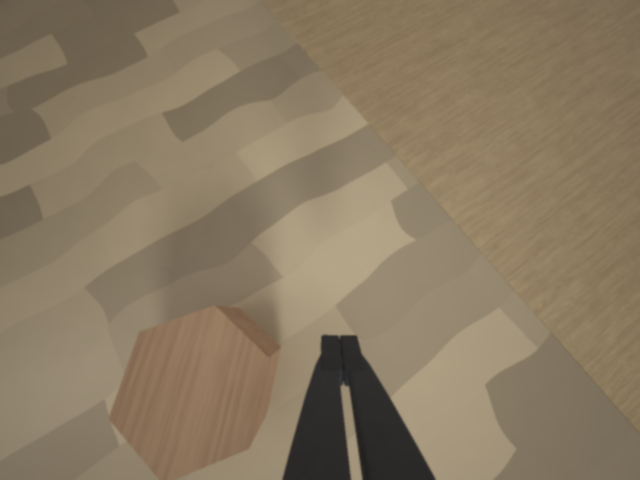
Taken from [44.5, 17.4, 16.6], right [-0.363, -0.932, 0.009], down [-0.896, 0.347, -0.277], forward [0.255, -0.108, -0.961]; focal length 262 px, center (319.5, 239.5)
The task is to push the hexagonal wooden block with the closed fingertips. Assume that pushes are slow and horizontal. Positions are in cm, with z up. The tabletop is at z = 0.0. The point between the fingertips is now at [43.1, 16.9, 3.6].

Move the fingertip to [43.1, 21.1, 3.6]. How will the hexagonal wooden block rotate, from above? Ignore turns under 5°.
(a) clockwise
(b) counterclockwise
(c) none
c

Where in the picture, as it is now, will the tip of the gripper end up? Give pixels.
[251, 377]
